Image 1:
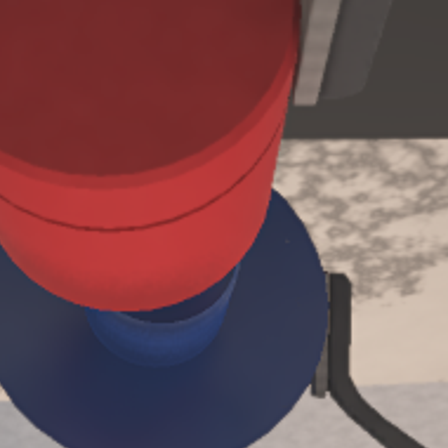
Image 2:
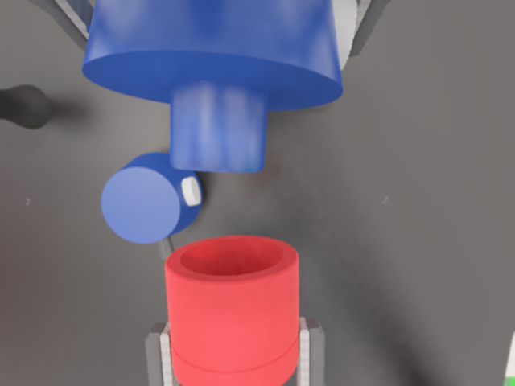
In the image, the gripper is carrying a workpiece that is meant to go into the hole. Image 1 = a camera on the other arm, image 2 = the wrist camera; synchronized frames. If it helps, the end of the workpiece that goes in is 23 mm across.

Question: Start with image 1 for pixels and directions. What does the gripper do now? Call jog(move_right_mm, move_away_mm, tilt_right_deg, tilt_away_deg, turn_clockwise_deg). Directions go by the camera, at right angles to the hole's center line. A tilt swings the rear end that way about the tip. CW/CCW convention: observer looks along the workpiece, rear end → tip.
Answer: jog(-3.1, -1.1, 4, -1, 0)
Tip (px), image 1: [160, 249]
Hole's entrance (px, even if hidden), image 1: [127, 177]
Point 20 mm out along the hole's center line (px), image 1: [138, 253]
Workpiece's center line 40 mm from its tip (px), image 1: [151, 343]
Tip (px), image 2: [217, 168]
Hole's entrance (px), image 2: [232, 253]
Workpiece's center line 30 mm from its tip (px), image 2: [221, 41]
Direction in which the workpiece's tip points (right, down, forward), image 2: [-0.05, 0.99, 0.14]
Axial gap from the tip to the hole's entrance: 21.7 mm
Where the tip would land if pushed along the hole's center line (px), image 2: [221, 252]
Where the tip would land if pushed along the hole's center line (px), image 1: [153, 165]
